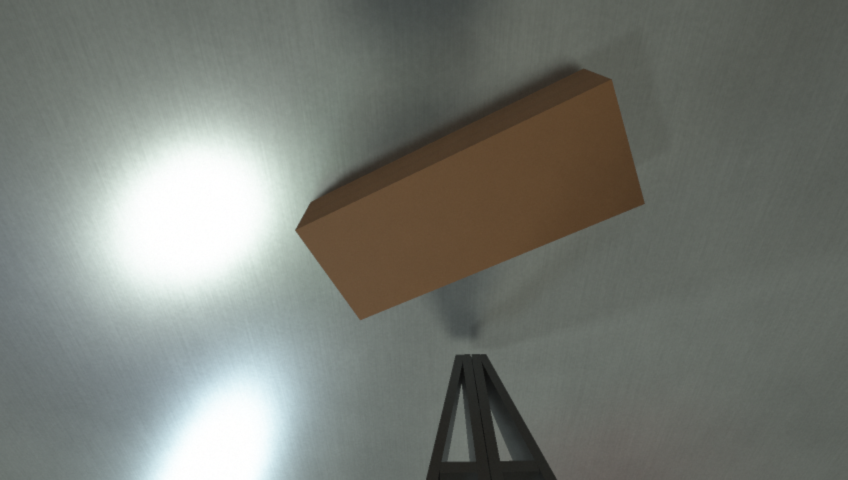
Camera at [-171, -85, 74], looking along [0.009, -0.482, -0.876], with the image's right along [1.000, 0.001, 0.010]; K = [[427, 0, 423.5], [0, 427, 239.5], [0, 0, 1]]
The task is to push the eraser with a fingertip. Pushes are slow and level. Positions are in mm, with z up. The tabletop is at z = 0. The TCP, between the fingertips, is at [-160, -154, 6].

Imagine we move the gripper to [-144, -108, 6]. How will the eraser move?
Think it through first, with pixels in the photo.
The push goes from [470, 365] to [583, 161].
In the photo, it goes mostly up.
The center of mass is at [464, 202].
The push's line passes right of the center of mass.
Pushing up, right of the center of mass, turns it counterclockwise.
Answer: It slides, and turns counterclockwise by about 25° (seen from above).
